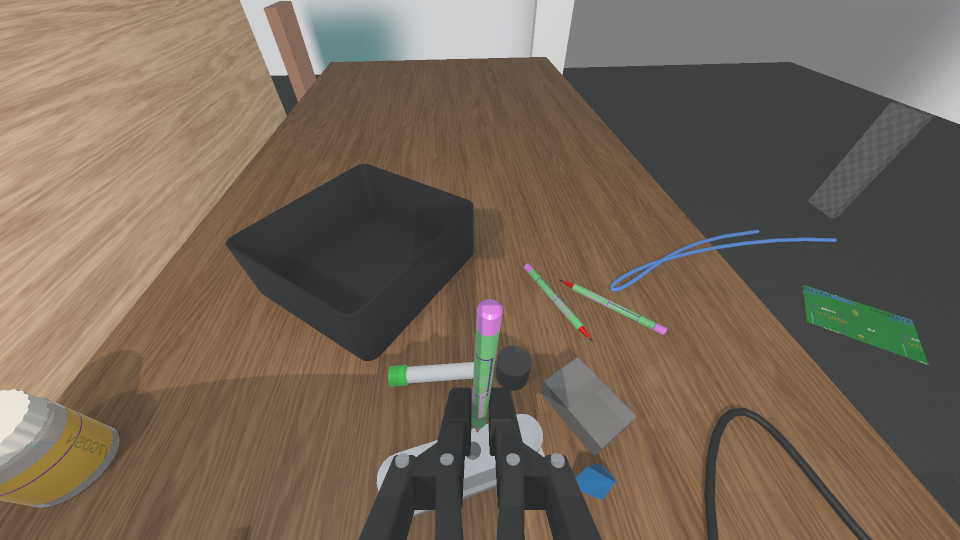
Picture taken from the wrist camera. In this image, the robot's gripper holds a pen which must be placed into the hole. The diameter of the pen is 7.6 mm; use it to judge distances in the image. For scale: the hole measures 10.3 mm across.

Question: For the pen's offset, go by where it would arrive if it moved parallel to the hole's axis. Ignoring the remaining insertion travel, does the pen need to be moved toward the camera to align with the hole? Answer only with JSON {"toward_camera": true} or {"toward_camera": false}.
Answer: {"toward_camera": false}
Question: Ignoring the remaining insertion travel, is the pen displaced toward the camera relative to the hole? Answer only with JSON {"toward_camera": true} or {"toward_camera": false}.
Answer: {"toward_camera": true}
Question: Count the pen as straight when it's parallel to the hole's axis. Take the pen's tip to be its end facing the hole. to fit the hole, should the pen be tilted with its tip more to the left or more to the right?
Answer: right
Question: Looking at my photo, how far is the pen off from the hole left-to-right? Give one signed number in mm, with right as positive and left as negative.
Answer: +2.9 mm
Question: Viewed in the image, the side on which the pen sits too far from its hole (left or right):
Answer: Right
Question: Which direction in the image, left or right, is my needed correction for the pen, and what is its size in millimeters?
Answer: Left, 2.9 mm
